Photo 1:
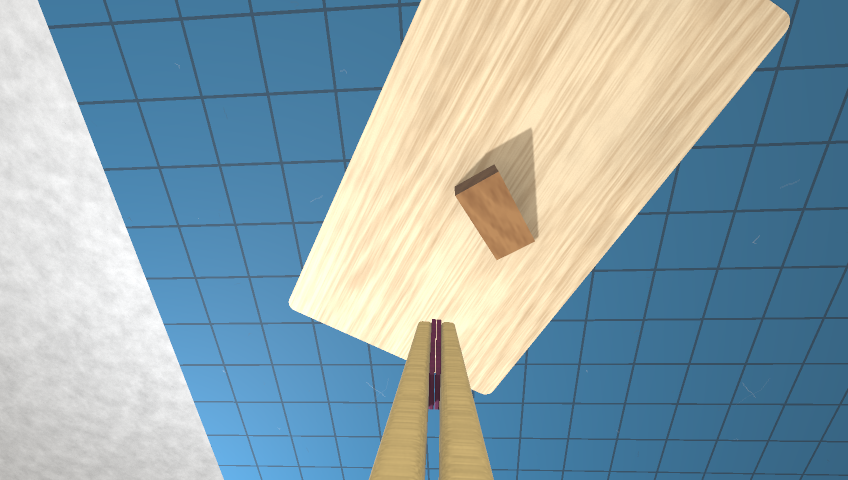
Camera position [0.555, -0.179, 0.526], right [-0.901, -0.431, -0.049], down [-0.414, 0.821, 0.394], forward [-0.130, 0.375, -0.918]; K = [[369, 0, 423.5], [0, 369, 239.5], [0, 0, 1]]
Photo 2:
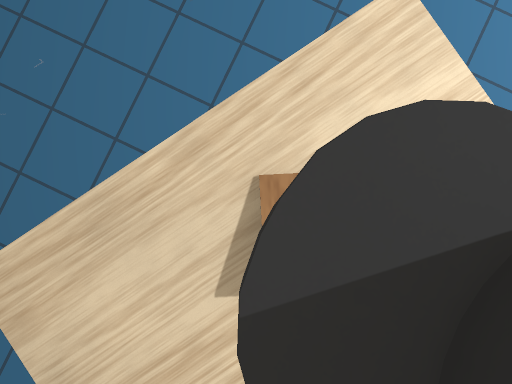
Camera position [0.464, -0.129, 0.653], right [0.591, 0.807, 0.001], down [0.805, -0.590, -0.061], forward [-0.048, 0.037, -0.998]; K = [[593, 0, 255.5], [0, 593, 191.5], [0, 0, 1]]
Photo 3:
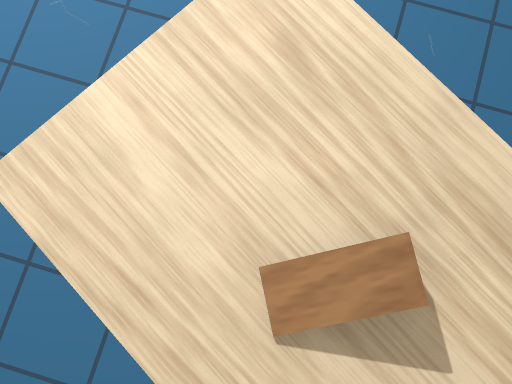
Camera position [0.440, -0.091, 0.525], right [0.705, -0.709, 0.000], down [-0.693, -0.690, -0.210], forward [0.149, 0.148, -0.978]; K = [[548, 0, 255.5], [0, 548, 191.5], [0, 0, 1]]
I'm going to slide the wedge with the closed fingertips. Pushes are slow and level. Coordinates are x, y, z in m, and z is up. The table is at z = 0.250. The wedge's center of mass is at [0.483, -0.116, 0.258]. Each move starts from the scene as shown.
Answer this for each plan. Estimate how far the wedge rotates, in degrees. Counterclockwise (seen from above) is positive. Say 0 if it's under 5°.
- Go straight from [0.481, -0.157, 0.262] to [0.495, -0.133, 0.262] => 21
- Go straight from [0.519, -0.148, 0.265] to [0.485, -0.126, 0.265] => -19
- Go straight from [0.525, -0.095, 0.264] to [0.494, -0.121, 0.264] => -28
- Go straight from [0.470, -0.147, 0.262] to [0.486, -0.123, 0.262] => 17
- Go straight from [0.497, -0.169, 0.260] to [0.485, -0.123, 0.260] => 10
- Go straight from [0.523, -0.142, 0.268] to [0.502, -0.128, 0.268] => 0
